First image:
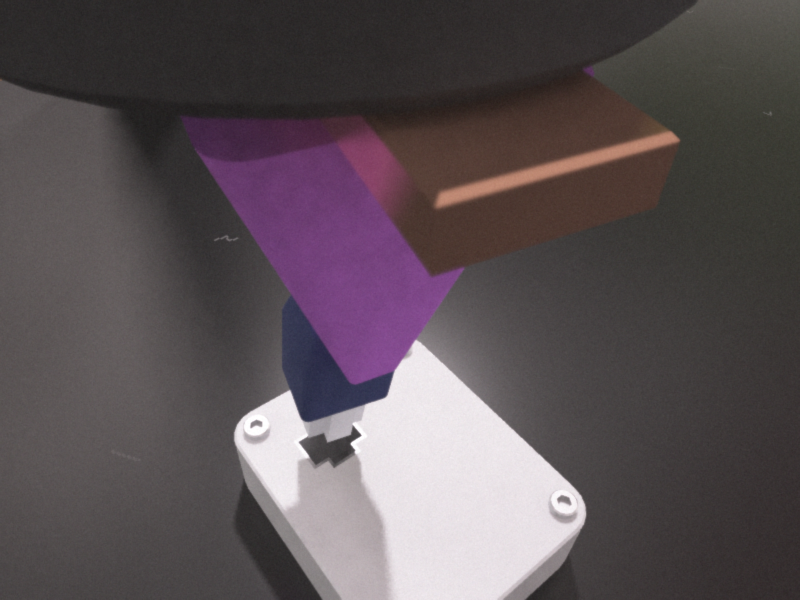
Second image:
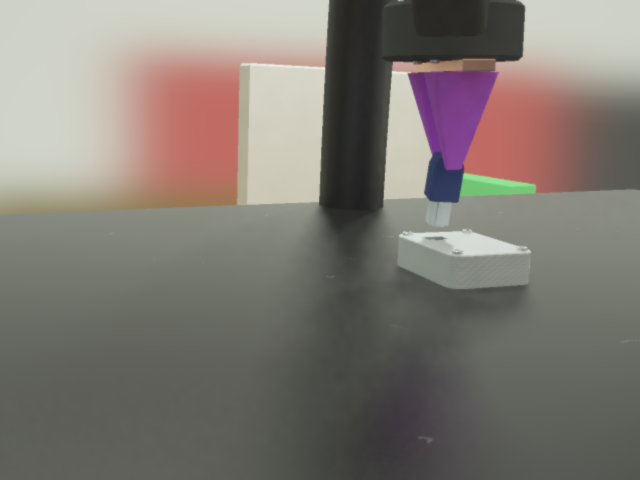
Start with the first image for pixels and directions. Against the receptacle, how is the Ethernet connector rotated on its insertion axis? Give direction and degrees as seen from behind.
Clockwise 14°
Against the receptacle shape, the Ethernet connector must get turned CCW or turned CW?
CCW
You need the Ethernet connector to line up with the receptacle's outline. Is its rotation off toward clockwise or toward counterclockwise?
It's off toward clockwise.
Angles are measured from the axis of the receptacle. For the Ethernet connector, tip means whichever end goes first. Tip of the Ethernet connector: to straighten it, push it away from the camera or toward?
Toward
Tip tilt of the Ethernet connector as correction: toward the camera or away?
As correction, the tip should be tilted 10° toward the camera.
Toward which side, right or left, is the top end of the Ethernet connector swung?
right
